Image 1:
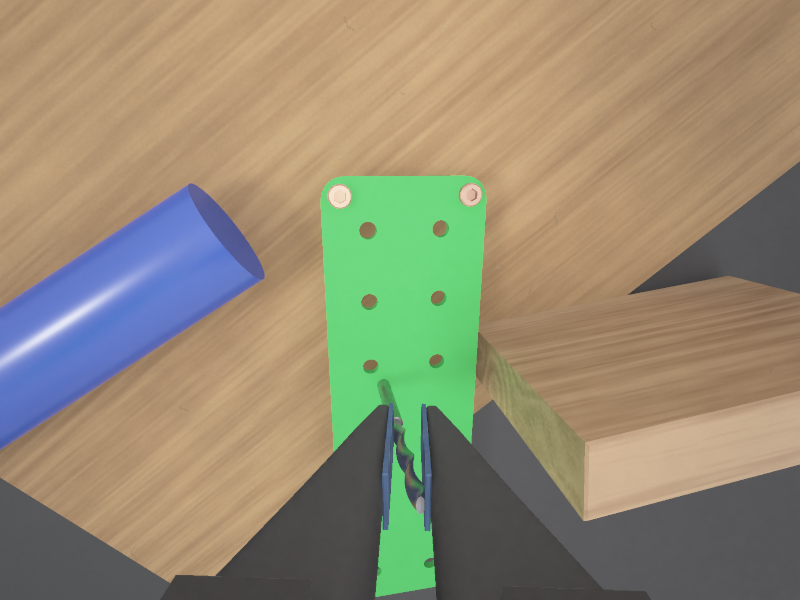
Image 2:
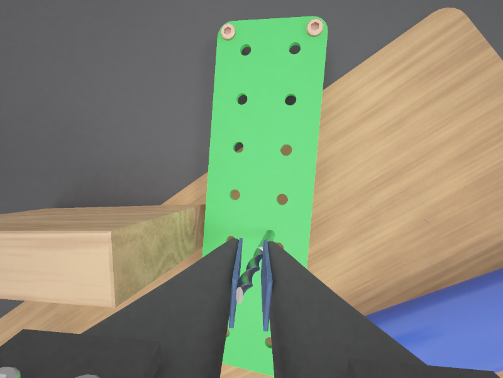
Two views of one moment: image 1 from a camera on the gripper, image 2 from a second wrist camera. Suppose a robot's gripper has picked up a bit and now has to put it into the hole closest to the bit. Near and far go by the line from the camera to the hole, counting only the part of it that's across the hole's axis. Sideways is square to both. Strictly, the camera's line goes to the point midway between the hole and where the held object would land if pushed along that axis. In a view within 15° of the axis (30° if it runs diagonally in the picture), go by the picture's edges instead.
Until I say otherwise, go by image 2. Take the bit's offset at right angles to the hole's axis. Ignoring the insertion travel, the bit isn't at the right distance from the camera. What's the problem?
It's too close to the camera.
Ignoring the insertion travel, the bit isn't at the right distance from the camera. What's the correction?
Move it farther from the camera.
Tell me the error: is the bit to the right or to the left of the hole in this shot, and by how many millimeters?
To the left, 5.7 millimeters
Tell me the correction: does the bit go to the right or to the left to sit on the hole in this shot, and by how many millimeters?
To the right, 5.7 millimeters
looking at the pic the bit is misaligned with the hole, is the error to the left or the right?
to the left
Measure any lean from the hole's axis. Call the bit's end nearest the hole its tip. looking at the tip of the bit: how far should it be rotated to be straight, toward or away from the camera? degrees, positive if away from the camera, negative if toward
+3°
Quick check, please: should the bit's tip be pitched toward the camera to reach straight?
No
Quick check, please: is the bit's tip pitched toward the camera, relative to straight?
Yes
